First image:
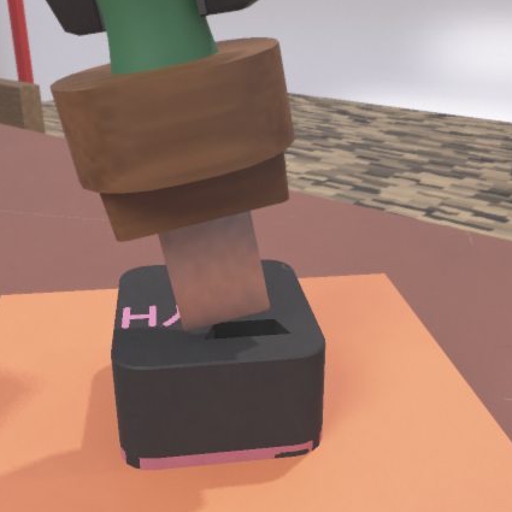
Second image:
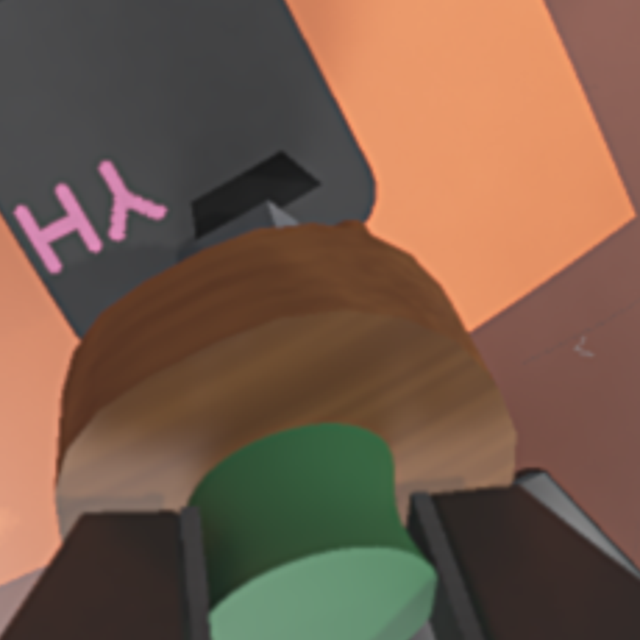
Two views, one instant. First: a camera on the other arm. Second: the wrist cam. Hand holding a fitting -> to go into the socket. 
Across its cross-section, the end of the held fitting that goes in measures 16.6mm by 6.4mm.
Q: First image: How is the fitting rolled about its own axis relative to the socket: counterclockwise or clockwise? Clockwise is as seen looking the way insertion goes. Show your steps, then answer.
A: Across its tip, its midline runs from (185, 324) to (263, 303)
Matched to the socket, that would run from (185, 322) to (264, 304)
So it's rolled about 5° counterclockwise
=> counterclockwise

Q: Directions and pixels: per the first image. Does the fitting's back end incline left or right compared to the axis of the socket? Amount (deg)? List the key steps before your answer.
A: Tip at (225, 313)
50 mm back along its center line: (160, 41)
If it were straight, that would be at (217, 35)
The difference has a component of 57.0 px left
At about 6.28 px/mm, that's 57.0 / 6.28 = 9.1 mm
Its back end leans asin(9.1 / 50) = 10° that way, so its tip points right
=> 10° left

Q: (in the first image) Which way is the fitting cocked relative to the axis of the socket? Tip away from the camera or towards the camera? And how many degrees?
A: 1° away

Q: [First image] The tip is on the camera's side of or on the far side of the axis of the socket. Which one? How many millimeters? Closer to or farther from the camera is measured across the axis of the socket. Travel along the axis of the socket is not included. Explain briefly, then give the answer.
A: The first image: tip at (225, 313), socket at (246, 328)
The second image: tip at (235, 245), socket at (248, 198)
Let g be the gap along the axis, d the offset away from the first image's camera, and s the offset to the right in the first image
s ≈ -4.0 mm
In the first image it looks 2.9 mm out along the axis: 0.88 g + 0.47 d + 0.01 s = 2.9
In the second image it looks 3.4 mm out along the axis: 0.42 g - 0.87 d + 0.23 s = 3.4
Solving: g = 4.8 mm, d = -2.7 mm
=> 2.7 mm to the camera's side
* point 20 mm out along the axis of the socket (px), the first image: (245, 232)
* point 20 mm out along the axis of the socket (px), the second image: (300, 260)
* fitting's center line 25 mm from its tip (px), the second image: (260, 359)
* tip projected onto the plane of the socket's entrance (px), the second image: (225, 231)
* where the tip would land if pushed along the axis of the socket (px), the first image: (225, 335)

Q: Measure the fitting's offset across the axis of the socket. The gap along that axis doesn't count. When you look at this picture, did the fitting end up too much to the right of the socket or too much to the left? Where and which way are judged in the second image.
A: left
